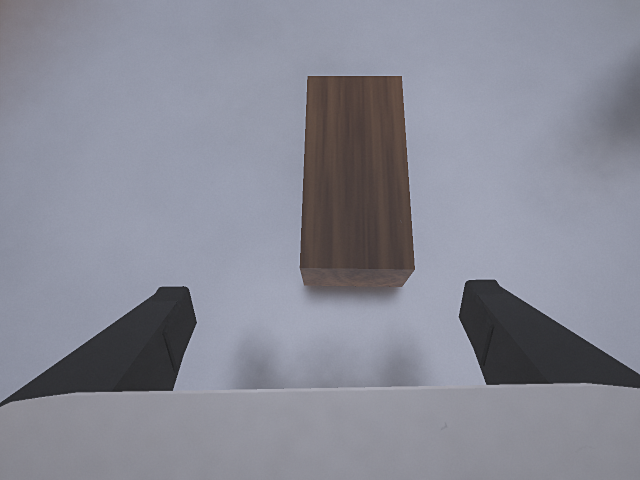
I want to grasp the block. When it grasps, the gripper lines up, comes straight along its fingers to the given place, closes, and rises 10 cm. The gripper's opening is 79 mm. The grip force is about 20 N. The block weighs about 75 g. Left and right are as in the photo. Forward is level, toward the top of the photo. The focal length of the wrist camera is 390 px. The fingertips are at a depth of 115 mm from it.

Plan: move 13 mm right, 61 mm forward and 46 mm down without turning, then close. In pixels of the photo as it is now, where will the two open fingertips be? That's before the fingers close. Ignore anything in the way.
(268, 192) and (440, 188)

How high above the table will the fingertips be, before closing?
17 mm

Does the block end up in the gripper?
Yes.

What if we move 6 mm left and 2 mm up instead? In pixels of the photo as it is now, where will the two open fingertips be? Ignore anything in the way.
(171, 303) and (444, 297)

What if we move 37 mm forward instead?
(206, 194) and (446, 188)

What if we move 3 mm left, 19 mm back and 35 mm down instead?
(211, 376) and (428, 372)

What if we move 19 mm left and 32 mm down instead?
(171, 322) and (382, 317)

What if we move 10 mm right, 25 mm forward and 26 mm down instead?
(249, 252) and (457, 247)

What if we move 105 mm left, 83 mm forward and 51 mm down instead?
(37, 159) and (194, 155)
